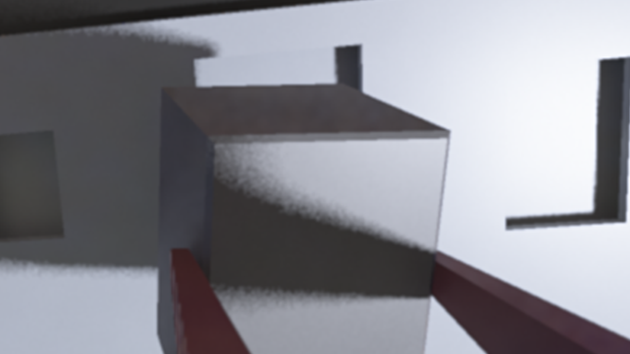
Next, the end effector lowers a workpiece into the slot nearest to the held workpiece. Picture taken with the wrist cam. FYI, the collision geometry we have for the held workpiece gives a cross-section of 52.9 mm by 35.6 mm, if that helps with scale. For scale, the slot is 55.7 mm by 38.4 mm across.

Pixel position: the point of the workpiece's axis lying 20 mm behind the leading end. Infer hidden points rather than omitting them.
(271, 246)

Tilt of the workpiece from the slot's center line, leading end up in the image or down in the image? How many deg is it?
3 degrees up

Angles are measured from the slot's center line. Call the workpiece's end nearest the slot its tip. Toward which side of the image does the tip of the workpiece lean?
Left

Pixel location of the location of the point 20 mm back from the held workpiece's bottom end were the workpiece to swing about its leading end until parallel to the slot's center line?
(256, 239)

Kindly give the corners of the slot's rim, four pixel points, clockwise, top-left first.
(194, 59), (362, 43), (368, 272), (209, 281)

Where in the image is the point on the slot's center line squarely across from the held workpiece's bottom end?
(306, 199)

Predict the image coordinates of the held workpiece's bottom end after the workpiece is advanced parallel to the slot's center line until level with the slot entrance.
(230, 179)

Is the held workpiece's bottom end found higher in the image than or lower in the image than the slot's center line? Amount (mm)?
3.1 mm lower

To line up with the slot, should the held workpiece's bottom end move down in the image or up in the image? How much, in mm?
3.1 mm up

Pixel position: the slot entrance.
(282, 167)

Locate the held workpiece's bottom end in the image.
(244, 212)

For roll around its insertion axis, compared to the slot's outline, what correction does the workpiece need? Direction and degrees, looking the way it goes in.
Counterclockwise 5°
